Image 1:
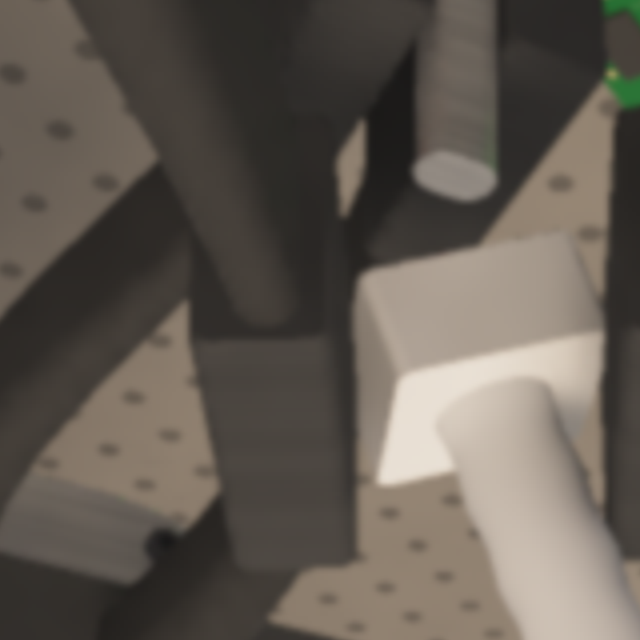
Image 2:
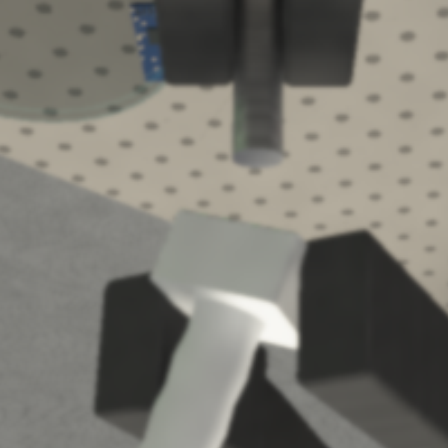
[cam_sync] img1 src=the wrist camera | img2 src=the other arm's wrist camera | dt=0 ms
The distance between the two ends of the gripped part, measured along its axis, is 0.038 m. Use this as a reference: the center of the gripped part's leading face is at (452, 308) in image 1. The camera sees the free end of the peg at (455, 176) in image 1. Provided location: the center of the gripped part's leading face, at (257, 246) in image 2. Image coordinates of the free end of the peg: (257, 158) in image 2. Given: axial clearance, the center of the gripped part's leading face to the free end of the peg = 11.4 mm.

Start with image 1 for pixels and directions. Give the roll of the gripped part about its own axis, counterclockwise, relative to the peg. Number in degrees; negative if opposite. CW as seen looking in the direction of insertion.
19
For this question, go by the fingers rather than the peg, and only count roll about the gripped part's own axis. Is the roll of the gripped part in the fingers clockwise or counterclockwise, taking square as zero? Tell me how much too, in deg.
Clockwise, 10°
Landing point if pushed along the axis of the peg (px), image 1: (454, 176)
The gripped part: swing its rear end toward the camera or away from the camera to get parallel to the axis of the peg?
Toward
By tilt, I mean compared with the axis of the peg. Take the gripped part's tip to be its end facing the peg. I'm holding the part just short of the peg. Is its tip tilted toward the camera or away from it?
Toward the camera.
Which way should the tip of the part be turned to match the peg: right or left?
Right
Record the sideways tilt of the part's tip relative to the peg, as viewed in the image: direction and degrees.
Left, 20°
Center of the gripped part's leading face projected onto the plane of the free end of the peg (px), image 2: (257, 158)
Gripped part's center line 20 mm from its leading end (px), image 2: (194, 408)
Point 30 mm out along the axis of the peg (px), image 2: (255, 400)
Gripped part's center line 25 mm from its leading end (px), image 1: (576, 613)
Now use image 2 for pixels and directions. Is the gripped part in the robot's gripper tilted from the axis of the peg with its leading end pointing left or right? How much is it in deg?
Right, 20°
